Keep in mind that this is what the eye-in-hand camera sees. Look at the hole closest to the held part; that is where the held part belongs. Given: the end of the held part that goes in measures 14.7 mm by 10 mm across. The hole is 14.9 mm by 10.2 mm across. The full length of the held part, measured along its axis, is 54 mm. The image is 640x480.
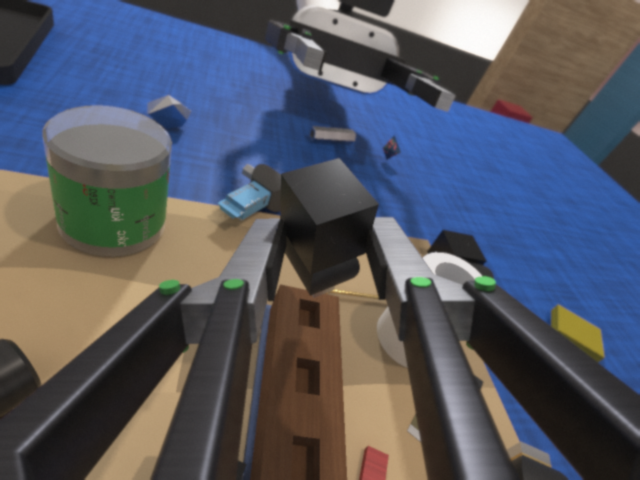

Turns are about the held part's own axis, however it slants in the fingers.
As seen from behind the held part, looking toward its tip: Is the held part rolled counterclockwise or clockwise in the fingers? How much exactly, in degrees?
28° counterclockwise
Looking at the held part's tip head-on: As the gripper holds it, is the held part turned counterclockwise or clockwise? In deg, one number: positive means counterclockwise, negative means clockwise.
-28
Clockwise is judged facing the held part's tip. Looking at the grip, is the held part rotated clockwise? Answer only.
yes
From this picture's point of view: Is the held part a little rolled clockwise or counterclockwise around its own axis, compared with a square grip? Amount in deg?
28° counterclockwise
